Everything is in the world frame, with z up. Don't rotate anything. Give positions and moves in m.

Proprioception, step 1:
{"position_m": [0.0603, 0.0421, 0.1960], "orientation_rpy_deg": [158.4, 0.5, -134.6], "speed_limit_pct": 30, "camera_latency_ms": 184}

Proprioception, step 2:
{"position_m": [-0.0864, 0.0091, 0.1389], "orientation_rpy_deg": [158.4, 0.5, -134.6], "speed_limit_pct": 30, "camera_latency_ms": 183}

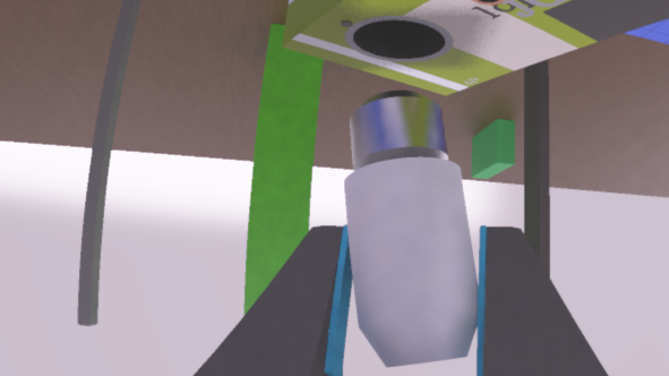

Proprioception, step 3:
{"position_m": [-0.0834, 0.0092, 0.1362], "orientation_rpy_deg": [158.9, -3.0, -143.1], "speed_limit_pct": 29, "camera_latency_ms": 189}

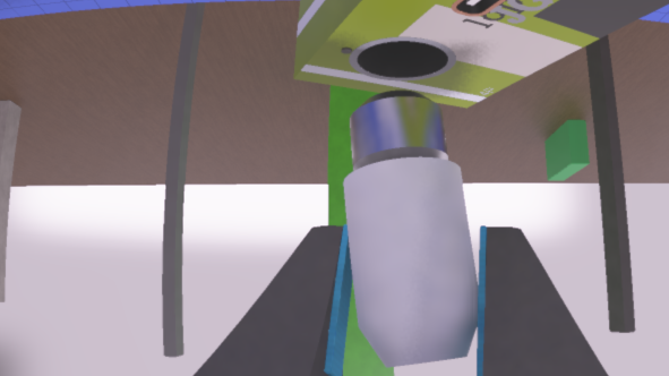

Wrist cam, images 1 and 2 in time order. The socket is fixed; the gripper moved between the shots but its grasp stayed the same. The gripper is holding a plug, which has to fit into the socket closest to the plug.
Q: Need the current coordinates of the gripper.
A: [-0.0834, 0.0092, 0.1362]
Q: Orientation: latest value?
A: [158.9, -3.0, -143.1]
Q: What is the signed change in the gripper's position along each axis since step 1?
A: [-0.1437, -0.0329, -0.0598]
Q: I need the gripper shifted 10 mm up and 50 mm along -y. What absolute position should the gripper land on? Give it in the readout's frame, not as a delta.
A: [-0.0834, -0.0408, 0.1462]
